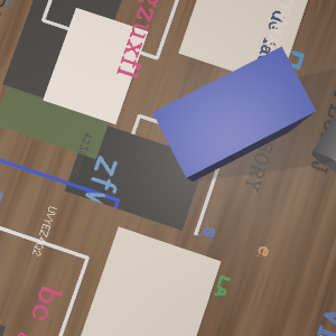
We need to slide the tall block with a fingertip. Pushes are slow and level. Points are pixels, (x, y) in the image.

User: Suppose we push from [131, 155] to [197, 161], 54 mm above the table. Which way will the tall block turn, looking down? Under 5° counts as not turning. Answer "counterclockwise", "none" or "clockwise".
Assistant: counterclockwise
